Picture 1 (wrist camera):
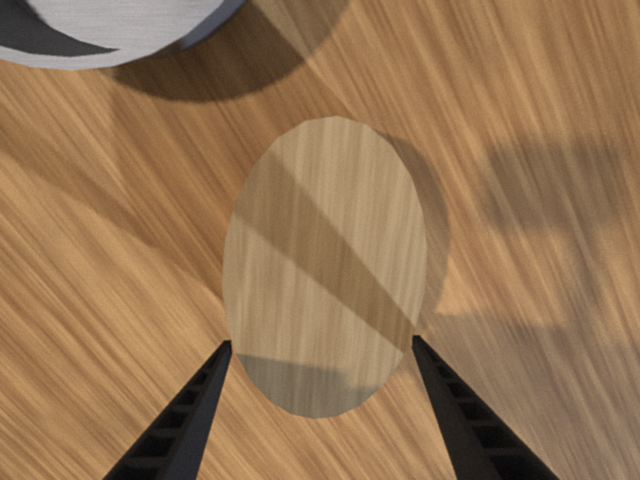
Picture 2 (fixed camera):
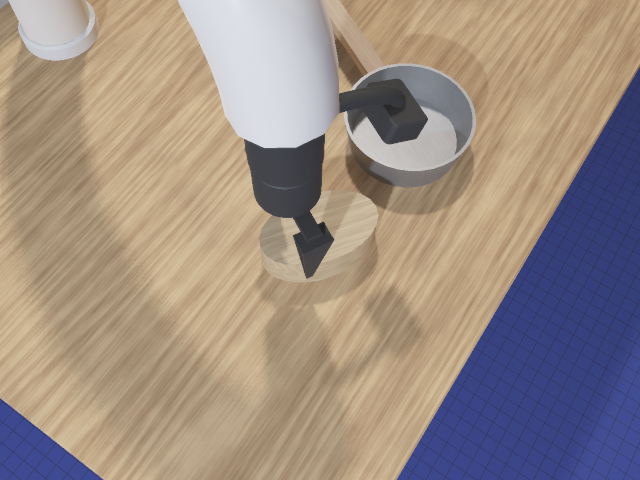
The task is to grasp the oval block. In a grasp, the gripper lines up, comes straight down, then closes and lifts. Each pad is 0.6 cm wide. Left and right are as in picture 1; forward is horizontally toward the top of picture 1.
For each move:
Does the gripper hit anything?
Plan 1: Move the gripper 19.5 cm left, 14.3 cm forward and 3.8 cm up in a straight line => Yes.
